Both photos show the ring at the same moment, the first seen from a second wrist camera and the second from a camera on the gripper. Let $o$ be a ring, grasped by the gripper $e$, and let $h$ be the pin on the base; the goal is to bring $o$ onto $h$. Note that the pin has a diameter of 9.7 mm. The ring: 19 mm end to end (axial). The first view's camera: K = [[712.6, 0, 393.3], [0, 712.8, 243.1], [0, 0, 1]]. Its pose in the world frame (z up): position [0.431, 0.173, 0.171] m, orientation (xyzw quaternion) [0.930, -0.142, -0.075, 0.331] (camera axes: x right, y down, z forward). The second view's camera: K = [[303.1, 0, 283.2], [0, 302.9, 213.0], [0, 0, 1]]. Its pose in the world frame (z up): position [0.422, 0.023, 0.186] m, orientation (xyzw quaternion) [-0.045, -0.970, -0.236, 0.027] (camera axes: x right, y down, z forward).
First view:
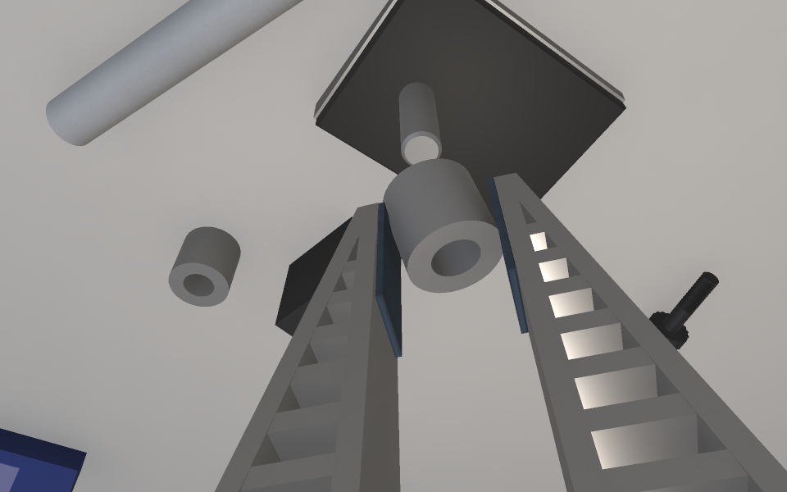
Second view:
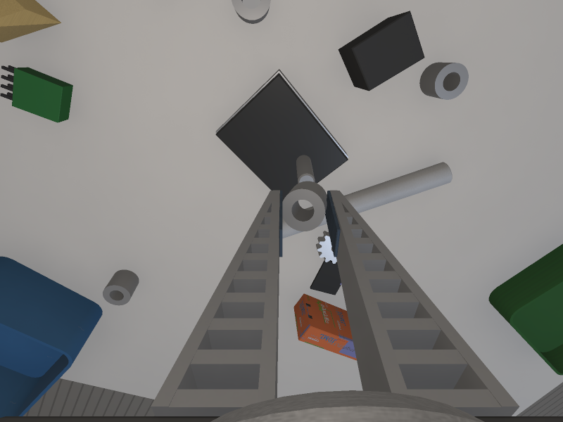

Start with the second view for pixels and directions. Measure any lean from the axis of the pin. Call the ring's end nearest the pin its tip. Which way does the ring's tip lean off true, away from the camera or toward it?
Away
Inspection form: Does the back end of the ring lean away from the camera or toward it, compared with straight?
The back end leans 16° toward the camera.
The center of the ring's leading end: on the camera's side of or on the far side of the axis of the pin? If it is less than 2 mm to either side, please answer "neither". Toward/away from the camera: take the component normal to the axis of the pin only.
neither
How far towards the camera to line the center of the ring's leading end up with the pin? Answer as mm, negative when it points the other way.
+0.3
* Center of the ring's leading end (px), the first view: (427, 195)
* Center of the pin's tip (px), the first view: (421, 151)
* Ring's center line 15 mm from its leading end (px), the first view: (449, 244)
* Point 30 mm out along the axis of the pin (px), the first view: (428, 220)
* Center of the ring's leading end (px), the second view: (308, 200)
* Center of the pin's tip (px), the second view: (306, 182)
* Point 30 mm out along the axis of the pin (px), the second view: (310, 208)
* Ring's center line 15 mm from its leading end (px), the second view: (304, 208)
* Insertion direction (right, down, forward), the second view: [0.00, -0.51, 0.86]
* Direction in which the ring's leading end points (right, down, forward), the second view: [0.20, -0.28, 0.94]
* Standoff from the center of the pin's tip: 20.8 mm
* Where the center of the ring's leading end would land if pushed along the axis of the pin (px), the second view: (305, 182)
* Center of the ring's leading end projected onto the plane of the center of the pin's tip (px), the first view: (423, 149)
